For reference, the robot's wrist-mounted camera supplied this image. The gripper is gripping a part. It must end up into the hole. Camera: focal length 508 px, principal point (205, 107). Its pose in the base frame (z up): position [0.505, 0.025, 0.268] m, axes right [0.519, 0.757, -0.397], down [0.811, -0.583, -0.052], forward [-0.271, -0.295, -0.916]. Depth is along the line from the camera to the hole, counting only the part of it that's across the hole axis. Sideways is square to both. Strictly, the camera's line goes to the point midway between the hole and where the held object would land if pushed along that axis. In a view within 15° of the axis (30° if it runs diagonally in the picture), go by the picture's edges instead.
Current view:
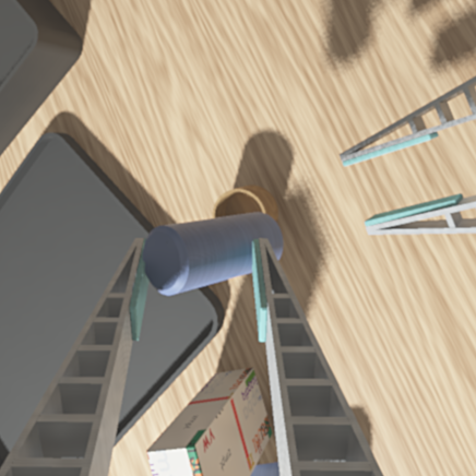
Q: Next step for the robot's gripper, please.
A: Tilt the part's rear end 11 degrees toward the bottom of the picture and 17 degrees nearer to the camera, pivoting on its tip. Shift the part 13.4 mm toward the top of the picture and 21.7 mm further from the camera. Then guide it straight in.
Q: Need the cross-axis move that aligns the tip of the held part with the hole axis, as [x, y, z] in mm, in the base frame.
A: [-15.4, -20.4, 0.0]
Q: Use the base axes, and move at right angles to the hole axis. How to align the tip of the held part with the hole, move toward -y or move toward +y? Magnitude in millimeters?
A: -y, 20.4 mm
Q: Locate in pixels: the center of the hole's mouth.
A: (238, 217)
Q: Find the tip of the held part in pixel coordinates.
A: (263, 239)
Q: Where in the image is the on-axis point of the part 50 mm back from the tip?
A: (174, 257)
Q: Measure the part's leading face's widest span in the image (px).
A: 46 px
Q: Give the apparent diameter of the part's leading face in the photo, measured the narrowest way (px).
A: 35 px
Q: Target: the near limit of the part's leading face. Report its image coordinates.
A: (279, 230)
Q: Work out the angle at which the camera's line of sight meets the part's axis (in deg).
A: 38 degrees
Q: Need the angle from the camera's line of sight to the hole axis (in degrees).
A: 22 degrees
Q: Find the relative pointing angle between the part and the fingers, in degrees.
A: 48 degrees
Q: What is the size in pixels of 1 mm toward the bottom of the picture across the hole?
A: 2.0
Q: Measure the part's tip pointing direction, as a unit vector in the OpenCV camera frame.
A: [0.68, 0.06, 0.73]
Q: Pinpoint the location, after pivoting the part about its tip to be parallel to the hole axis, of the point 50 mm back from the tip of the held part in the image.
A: (217, 268)
